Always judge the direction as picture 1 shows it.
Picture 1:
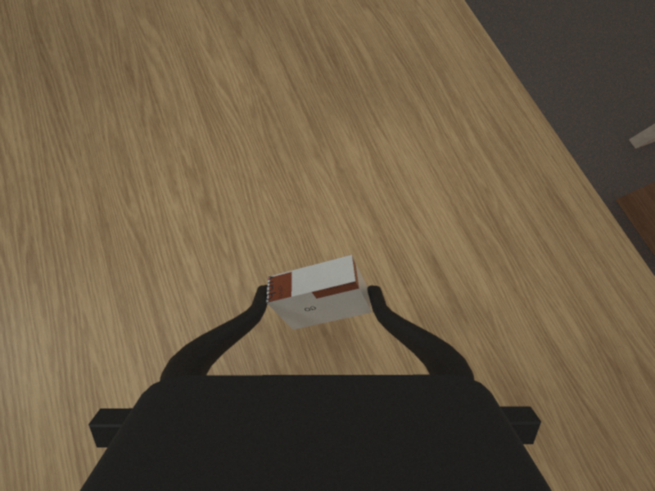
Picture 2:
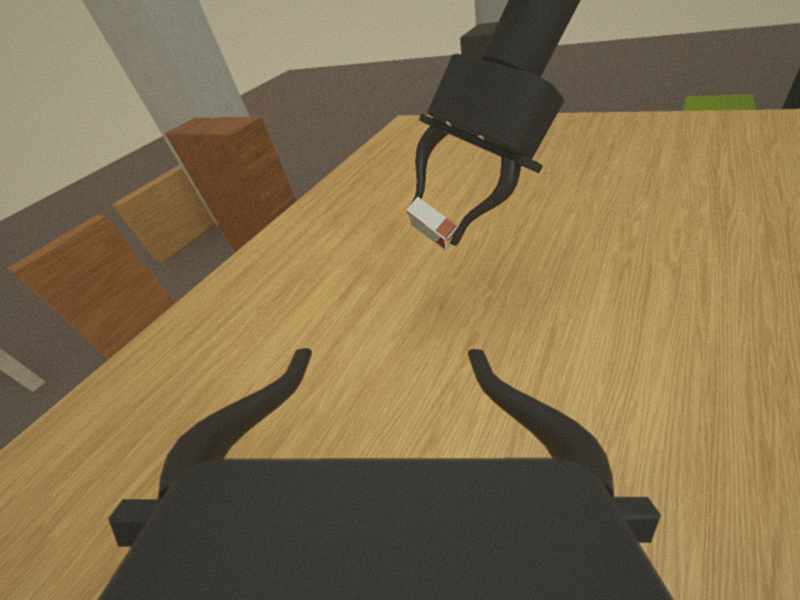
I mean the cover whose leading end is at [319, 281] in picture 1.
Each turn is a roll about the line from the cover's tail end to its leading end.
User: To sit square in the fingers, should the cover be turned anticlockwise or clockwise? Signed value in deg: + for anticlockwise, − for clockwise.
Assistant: -21
